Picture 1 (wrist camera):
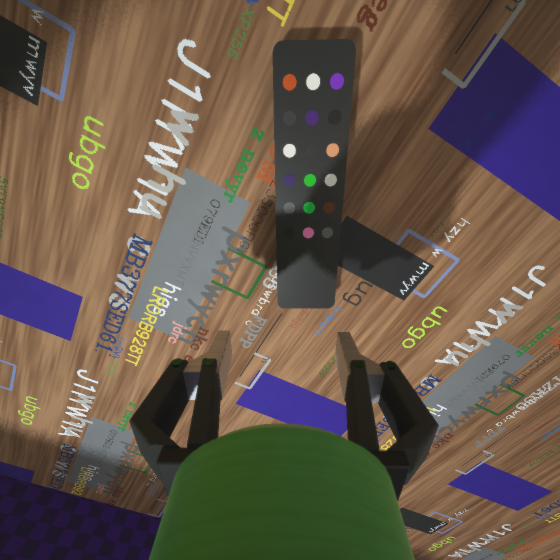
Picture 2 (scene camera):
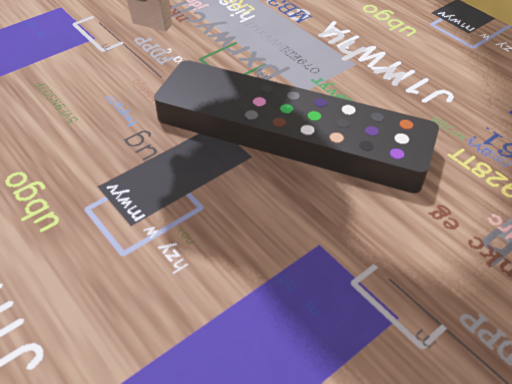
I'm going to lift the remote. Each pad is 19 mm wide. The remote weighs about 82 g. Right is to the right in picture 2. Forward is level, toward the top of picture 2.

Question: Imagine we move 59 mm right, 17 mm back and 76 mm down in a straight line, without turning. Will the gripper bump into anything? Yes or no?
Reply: Yes
